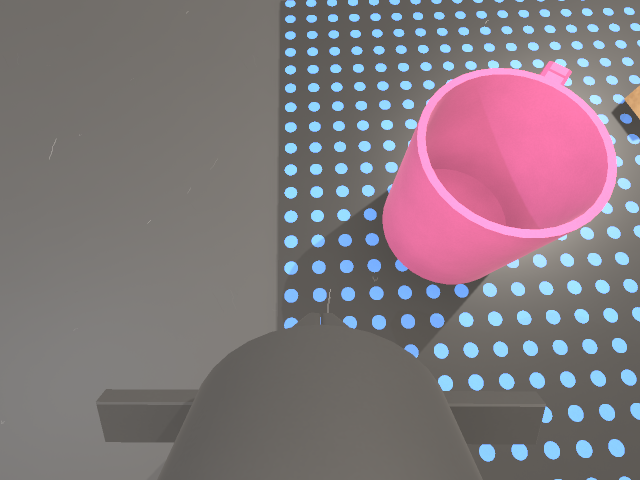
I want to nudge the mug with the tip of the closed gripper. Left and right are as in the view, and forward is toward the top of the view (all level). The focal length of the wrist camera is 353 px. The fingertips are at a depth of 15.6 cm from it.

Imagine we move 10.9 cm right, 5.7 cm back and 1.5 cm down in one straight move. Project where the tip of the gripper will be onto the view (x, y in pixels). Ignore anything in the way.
(575, 460)

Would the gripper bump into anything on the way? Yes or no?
No
